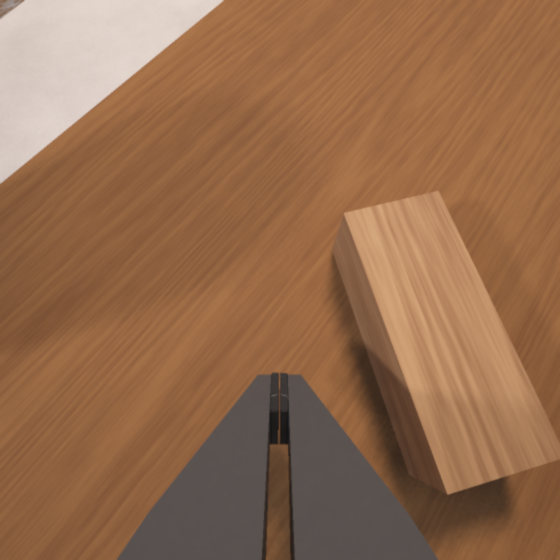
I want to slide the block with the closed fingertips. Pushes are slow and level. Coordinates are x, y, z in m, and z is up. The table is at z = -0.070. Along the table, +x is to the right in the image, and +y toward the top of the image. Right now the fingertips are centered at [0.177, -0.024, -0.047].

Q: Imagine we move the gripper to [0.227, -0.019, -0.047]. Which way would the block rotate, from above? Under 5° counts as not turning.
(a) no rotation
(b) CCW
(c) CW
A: b

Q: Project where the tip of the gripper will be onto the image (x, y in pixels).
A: [450, 371]

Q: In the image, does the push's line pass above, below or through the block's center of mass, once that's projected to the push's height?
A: Below it
